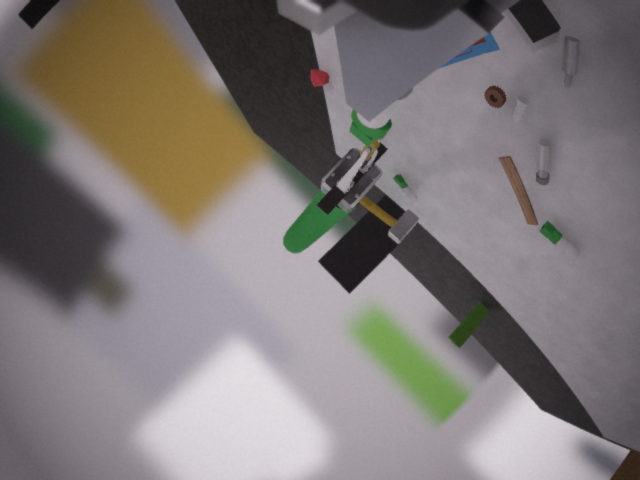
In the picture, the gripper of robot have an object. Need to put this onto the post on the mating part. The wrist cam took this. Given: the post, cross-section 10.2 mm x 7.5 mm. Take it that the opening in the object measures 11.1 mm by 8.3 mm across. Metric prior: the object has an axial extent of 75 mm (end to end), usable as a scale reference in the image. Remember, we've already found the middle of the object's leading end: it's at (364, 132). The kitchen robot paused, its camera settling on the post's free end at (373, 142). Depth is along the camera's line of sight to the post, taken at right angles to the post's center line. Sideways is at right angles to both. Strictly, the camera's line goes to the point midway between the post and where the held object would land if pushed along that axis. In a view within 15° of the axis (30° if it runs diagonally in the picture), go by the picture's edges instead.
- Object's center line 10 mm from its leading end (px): (367, 127)
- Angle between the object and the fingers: 3 deg
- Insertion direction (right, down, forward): [-0.02, 0.00, 1.00]
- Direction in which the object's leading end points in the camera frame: [0.01, -0.04, 1.00]
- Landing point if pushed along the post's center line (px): (355, 151)
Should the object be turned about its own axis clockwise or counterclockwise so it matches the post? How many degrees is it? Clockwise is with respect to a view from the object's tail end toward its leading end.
0 deg
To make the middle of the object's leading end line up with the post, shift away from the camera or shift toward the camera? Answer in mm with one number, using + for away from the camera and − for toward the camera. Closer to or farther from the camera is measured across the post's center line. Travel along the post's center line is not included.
16.4
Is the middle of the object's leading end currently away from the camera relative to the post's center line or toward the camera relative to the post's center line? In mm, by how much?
Toward, 16.4 mm
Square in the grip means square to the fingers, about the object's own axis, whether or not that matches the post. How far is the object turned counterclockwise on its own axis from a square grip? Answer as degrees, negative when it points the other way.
0
